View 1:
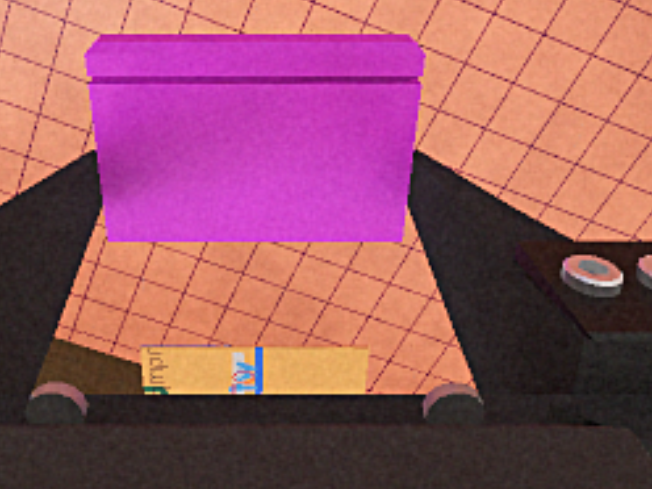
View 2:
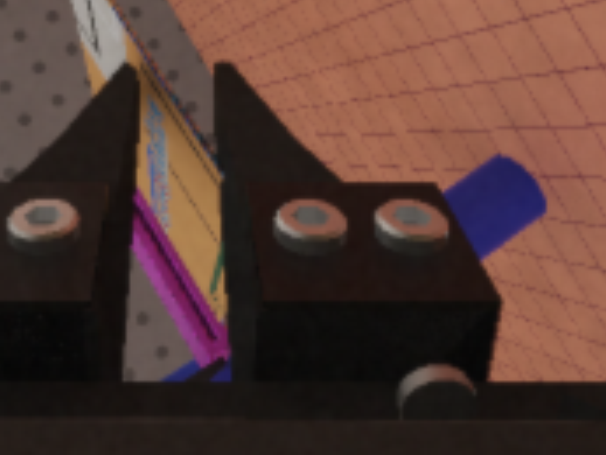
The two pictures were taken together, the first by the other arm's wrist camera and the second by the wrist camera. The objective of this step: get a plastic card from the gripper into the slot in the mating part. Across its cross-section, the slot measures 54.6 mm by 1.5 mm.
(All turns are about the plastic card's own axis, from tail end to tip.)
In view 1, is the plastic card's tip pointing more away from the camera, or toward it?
Toward

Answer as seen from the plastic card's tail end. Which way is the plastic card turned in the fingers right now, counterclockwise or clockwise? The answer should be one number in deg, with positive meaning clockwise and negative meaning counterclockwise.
-31

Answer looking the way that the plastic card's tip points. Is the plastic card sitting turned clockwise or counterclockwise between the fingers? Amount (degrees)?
Counterclockwise, 31°

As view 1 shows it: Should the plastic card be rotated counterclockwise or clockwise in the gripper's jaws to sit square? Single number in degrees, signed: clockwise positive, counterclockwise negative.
-31

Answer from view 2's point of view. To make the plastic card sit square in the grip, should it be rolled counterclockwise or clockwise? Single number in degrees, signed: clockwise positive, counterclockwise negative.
31
